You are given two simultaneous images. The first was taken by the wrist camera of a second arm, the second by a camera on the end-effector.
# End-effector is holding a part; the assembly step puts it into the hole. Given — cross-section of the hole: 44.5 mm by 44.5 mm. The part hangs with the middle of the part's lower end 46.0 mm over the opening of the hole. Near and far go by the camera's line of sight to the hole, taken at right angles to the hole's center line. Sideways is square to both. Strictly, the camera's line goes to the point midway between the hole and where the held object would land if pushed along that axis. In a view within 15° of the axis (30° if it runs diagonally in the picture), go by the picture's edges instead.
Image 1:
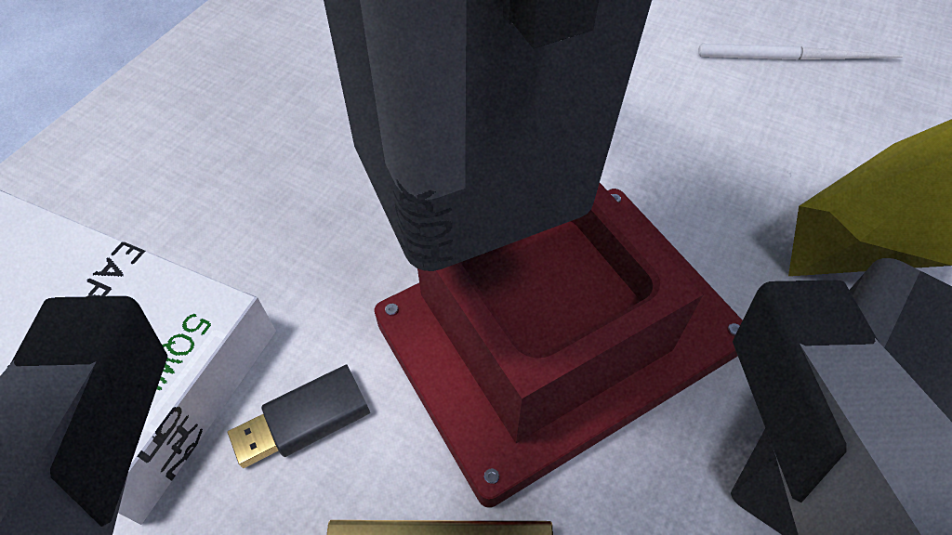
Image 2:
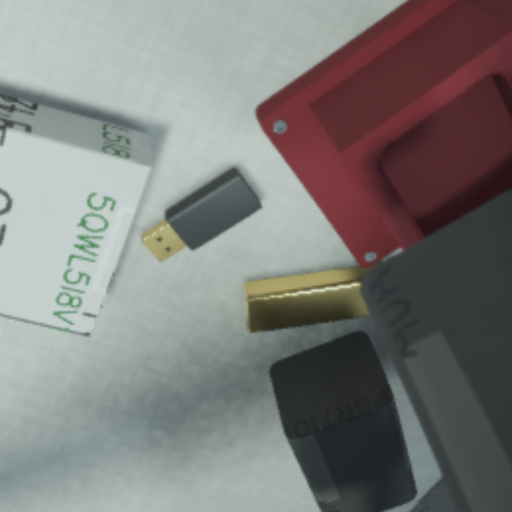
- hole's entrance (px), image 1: (553, 263)
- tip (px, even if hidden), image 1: (470, 169)
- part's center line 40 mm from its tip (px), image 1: (472, 22)
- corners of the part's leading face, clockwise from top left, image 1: (350, 132), (513, 81), (599, 209), (417, 277)
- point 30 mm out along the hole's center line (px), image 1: (564, 197)
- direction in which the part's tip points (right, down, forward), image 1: [-0.02, 0.51, 0.86]
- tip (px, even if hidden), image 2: (462, 290)
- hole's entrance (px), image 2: (470, 168)
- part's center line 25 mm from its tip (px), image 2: (508, 365)
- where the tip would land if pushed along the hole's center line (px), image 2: (398, 194)
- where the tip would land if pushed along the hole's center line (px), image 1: (472, 278)
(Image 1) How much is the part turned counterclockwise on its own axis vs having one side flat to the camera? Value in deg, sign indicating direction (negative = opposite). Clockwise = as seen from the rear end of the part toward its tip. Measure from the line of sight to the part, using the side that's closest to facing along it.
25
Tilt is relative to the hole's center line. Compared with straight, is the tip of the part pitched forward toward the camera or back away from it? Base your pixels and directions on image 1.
The tip is pitched back away from the camera.
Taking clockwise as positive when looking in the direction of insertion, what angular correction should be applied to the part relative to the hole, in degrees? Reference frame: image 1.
-6°
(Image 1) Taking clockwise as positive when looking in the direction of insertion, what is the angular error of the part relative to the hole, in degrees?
6°
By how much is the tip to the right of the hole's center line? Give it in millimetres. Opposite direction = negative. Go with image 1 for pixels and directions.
-23
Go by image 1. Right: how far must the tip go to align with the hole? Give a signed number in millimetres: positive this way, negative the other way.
23
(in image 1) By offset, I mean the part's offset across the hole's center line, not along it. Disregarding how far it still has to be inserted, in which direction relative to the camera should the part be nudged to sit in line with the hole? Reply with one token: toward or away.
away
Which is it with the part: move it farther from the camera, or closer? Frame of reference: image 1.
Move it farther from the camera, 7 mm.
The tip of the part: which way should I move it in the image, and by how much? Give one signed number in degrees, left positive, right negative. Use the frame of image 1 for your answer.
-2°
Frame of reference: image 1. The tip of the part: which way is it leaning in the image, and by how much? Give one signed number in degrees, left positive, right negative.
2°
